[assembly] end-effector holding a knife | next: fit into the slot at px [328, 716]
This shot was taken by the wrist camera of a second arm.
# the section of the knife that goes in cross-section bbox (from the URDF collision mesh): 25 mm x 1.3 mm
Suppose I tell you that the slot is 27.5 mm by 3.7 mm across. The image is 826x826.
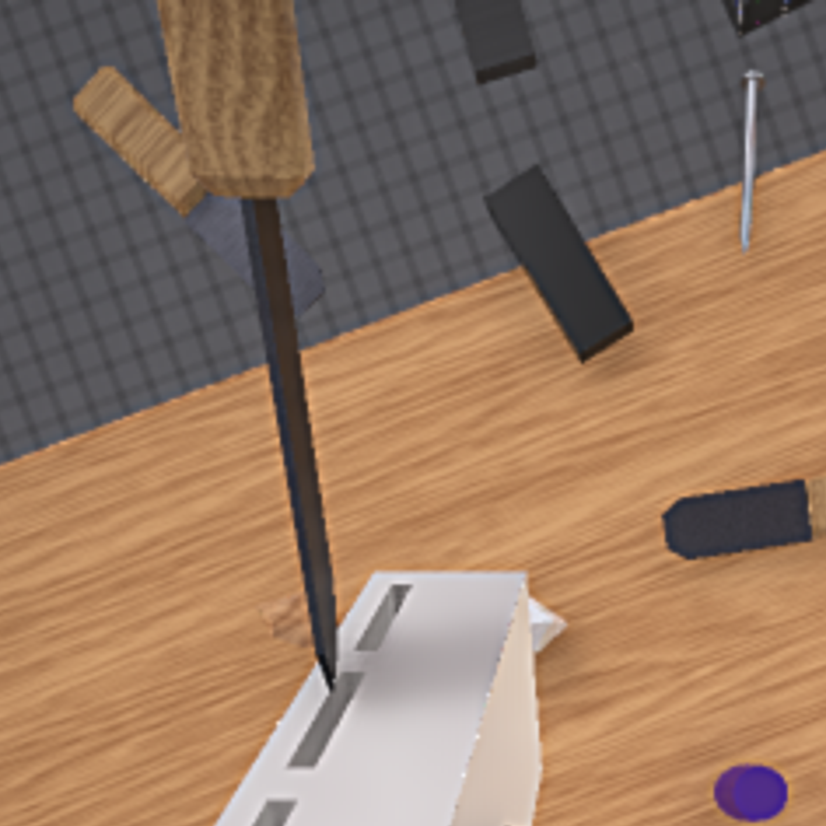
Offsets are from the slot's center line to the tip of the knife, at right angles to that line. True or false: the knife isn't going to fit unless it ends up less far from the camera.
True
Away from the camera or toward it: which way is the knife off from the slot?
away
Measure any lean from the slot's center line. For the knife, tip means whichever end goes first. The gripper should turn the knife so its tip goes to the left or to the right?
So the tip goes to the right.
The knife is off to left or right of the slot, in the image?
Right
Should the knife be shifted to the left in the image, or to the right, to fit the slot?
It should be shifted to the left.
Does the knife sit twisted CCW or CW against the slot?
It sits twisted 12° CCW.
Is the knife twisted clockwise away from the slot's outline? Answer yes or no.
No
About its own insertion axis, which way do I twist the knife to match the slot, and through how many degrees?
Clockwise, through 12 degrees.
